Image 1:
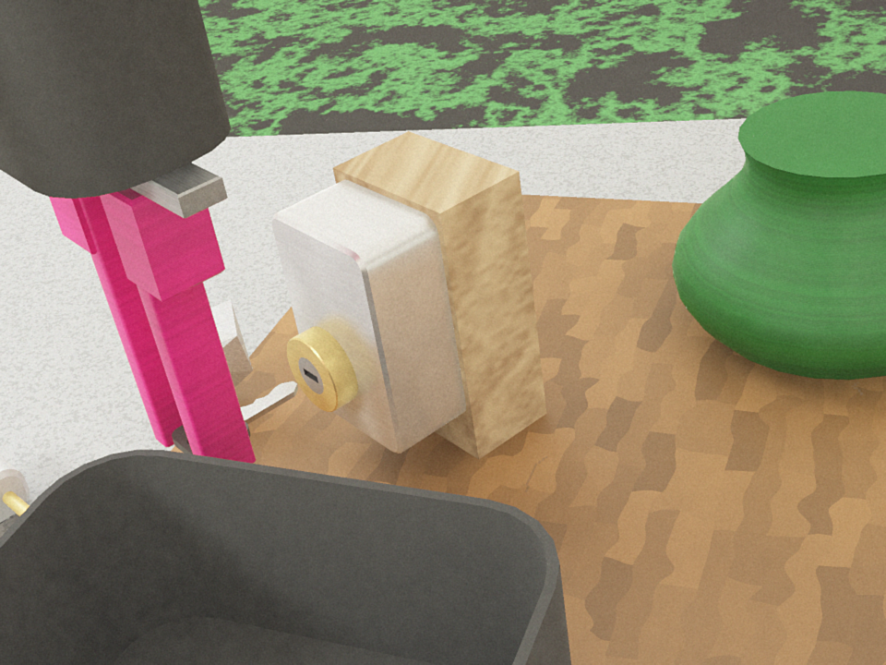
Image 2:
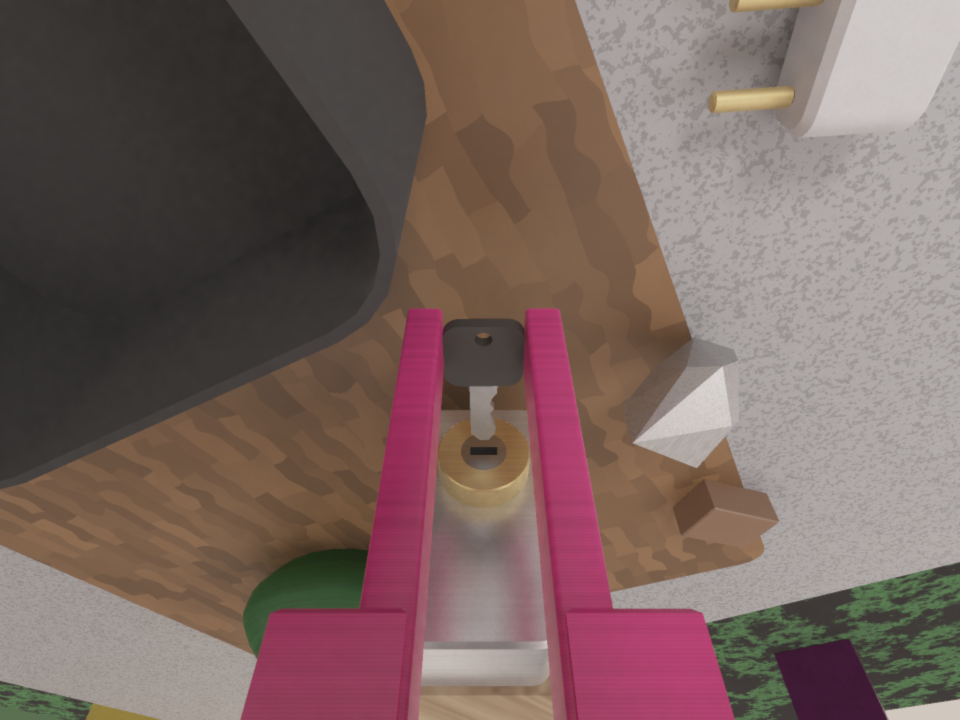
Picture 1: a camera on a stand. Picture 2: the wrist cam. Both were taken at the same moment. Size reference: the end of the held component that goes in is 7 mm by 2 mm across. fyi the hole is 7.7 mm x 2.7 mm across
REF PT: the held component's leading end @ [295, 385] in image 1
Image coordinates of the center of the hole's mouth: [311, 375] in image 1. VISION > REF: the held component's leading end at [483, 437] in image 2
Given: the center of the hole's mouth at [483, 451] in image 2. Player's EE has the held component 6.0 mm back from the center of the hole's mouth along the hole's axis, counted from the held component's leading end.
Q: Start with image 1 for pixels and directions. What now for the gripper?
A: It's lined up and straight, so guide it straight in.
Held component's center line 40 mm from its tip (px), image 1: [186, 449]
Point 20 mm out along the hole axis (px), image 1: [258, 406]
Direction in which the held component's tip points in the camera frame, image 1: [0.74, -0.45, 0.49]
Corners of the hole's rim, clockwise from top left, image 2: [470, 447], [497, 447], [497, 454], [470, 454]
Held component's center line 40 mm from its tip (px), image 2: [483, 325]
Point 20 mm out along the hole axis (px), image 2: [484, 403]
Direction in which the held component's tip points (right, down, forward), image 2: [0.01, 0.73, 0.68]
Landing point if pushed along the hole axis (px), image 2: [483, 450]
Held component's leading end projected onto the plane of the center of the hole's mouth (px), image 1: [311, 376]

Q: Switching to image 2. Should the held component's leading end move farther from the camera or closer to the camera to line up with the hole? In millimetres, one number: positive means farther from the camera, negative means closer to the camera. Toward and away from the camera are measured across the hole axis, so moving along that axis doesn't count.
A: 0

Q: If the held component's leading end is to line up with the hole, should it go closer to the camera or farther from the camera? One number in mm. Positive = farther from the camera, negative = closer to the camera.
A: 0
